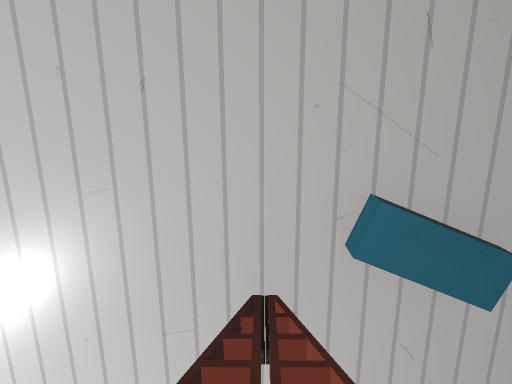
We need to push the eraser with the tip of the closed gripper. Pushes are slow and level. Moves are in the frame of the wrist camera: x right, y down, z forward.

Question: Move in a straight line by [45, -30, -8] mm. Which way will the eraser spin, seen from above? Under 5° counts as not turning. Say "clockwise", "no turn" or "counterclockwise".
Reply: clockwise

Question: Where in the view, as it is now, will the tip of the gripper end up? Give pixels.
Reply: [398, 221]

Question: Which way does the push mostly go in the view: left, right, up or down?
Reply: right
